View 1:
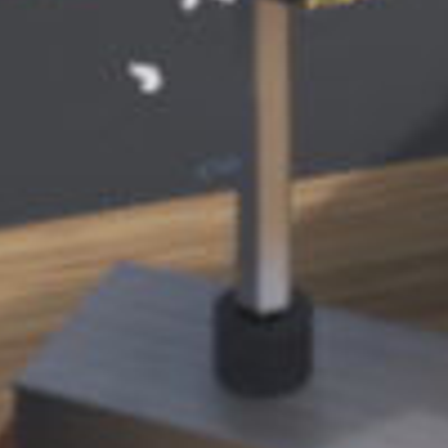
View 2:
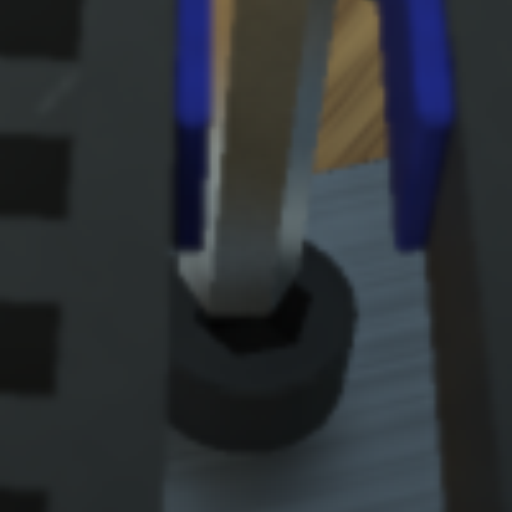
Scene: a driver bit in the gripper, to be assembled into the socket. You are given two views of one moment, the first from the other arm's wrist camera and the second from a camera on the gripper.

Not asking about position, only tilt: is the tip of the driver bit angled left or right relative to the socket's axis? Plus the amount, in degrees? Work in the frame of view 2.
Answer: 0°
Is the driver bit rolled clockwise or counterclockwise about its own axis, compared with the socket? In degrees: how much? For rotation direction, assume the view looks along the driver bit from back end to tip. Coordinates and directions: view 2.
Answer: Clockwise, 14°
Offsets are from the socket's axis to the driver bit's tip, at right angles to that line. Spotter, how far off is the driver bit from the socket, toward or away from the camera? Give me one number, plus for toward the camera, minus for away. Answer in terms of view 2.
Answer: -1 mm
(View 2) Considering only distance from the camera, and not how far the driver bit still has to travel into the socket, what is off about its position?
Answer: It is too far from the camera
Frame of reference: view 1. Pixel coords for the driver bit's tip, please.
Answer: (263, 298)
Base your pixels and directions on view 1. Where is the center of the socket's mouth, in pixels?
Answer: (263, 306)
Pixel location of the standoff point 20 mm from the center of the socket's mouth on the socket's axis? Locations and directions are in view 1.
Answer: (263, 171)
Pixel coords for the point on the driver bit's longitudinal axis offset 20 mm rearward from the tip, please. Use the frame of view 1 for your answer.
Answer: (263, 161)
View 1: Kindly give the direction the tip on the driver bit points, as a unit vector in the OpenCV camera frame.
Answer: [0.04, 0.79, 0.61]
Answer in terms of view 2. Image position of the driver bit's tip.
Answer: (238, 275)
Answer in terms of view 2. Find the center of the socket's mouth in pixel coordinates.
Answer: (253, 308)
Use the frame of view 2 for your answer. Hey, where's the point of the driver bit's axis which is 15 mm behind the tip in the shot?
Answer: (250, 156)
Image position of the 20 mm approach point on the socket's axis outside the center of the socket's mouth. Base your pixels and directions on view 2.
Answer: (270, 150)
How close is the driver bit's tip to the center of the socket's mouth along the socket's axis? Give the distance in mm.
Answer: 2 mm
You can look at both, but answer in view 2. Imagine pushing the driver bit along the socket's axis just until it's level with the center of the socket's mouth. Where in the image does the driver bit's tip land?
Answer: (236, 292)
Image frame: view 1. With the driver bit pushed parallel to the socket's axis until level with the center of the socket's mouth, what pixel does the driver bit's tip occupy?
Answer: (263, 313)
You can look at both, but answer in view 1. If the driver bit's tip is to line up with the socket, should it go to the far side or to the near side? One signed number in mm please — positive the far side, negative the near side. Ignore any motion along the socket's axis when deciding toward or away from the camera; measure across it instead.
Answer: 2
